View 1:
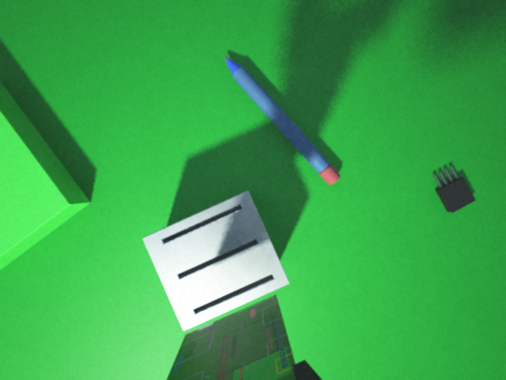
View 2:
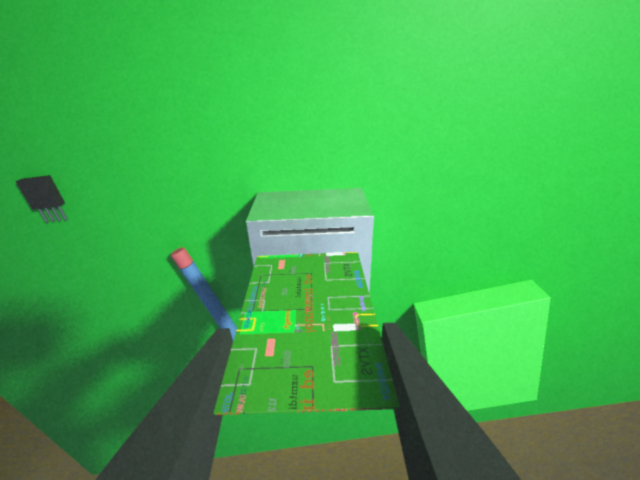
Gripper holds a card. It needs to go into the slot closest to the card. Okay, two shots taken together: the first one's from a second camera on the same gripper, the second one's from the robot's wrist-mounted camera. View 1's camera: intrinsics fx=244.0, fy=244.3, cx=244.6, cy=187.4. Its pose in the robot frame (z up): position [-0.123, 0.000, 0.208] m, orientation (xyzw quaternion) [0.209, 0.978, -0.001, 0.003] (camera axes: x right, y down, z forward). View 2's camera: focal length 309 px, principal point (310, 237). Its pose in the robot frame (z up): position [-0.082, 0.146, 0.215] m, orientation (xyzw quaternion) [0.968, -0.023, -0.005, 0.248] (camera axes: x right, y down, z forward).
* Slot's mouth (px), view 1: (233, 294)
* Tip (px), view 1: (231, 314)
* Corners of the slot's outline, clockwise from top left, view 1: (193, 309), (272, 274), (274, 278), (195, 314)
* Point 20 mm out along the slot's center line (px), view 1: (231, 309)
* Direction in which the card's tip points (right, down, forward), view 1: [0.01, 0.00, 1.00]
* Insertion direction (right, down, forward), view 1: [0.01, 0.00, 1.00]
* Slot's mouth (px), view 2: (307, 231)
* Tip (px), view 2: (307, 254)
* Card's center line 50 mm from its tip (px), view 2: (306, 321)
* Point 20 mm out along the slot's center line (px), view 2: (307, 248)
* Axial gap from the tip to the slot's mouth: 25.7 mm
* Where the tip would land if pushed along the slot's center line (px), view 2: (307, 231)
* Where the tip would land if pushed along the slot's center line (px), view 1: (233, 294)
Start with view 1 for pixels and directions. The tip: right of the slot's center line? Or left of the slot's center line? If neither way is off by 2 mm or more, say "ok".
ok
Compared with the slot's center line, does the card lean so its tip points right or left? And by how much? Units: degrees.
0 degrees
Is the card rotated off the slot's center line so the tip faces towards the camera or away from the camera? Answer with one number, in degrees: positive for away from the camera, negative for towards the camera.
0
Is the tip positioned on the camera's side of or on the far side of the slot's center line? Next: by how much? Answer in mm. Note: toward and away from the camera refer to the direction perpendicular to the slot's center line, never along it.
Camera's side, 0.1 mm
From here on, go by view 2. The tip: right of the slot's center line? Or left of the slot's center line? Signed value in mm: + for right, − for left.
+0.1
